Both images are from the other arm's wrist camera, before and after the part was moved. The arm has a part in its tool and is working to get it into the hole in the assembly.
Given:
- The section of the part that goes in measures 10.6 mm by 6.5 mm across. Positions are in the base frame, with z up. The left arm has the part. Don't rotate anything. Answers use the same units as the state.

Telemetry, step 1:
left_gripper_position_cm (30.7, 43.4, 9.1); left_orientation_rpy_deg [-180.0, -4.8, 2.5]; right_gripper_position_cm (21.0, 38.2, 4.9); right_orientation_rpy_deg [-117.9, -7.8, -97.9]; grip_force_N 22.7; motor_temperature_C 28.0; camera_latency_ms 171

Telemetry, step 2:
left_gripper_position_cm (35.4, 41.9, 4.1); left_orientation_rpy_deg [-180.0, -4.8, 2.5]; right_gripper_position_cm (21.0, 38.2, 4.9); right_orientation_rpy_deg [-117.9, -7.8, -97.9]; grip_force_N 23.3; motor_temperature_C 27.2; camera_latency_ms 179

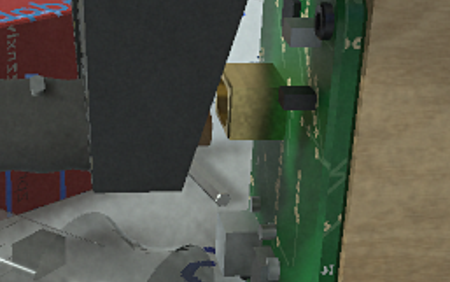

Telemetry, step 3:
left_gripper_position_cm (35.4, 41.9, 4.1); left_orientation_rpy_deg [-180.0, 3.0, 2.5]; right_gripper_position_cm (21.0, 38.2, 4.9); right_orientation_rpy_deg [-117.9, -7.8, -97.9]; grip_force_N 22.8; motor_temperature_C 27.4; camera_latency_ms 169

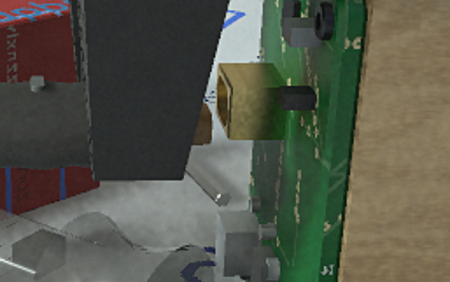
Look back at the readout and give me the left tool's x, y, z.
(35.4, 41.9, 4.1)
